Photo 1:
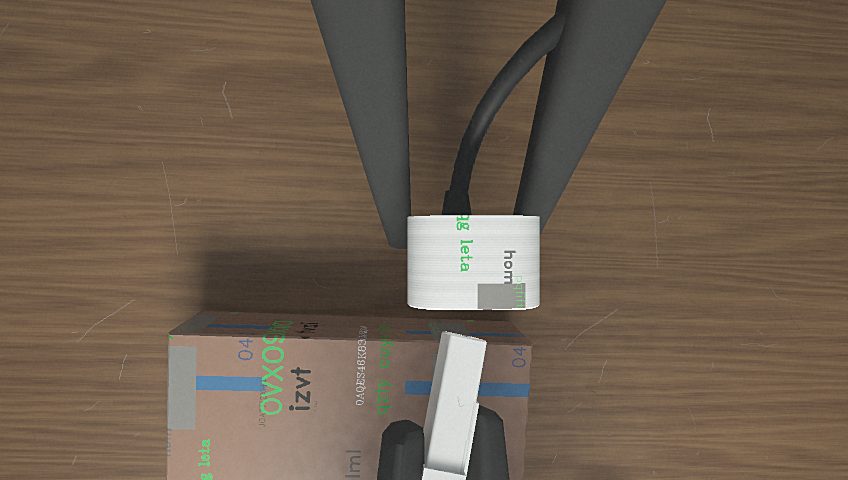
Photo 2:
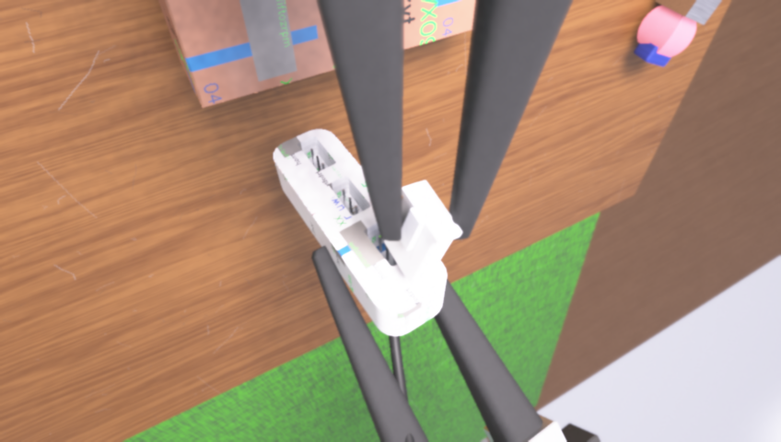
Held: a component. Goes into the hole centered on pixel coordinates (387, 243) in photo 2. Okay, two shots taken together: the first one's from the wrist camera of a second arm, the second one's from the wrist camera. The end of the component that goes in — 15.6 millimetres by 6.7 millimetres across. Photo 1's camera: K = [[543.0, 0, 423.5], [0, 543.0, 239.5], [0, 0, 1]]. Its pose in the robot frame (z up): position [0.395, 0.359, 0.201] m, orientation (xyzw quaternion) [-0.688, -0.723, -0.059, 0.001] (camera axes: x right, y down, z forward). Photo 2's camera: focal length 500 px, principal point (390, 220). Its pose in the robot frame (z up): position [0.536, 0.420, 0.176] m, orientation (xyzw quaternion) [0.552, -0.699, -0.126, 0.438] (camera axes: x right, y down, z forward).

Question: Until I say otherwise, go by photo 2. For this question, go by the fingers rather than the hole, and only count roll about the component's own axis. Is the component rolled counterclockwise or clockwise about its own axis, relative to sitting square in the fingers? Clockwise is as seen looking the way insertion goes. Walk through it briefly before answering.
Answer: Across its tip, its midline runs from (393, 237) to (420, 281)
Square in the fingers, that would run from (405, 236) to (407, 283)
So it's rolled about 29° counterclockwise
=> counterclockwise

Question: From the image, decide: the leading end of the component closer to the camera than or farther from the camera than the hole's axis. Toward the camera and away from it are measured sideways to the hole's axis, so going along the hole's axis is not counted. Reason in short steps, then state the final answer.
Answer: Photo 2: tip at (406, 259), hole at (387, 243)
Photo 1: tip at (463, 335), hole at (456, 295)
Let g be the gap along the axis, d the offset away from photo 2's camera, and s the offset to the right in photo 2
s ≈ 5.7 mm
In photo 2 it looks -4.8 mm out along the axis: 0.55 g + 0.83 d - 0.03 s = -4.8
In photo 1 it looks 7.5 mm out along the axis: 0.99 g - 0.09 d + 0.07 s = 7.5
Solving: g = 6.3 mm, d = -9.7 mm
=> closer

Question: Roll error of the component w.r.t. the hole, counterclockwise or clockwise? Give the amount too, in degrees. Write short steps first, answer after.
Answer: Across its tip, its midline runs from (393, 237) to (420, 281)
Matched to the hole, that would run from (391, 238) to (421, 280)
So it's rolled about 3° clockwise
=> 3° clockwise

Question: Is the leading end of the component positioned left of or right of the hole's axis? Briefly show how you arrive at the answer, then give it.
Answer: Tip at (406, 259), hole at (387, 243)
Gap along the axis ≈ 6.3 mm
Pushed straight in, it lands at (406, 270)
Its miss has a component of 18.9 px right
Scale that way ≈ 3.31 px/mm
Offset = 18.9 / 3.31 = 5.7 mm
=> right

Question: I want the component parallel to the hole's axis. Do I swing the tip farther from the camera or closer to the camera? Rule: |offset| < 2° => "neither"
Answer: neither
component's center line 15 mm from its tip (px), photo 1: (448, 416)
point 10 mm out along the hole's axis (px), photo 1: (456, 343)
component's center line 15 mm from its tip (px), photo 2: (421, 230)
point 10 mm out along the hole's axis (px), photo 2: (386, 224)
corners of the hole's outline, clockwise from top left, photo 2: (363, 230), (382, 219), (412, 256), (391, 267)
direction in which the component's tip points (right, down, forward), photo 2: [-0.23, 0.56, 0.80]
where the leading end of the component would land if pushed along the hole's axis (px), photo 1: (463, 302)

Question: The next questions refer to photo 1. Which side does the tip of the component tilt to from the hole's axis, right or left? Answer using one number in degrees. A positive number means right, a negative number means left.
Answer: 10

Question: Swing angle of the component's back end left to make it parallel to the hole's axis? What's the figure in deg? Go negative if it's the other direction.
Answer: -10
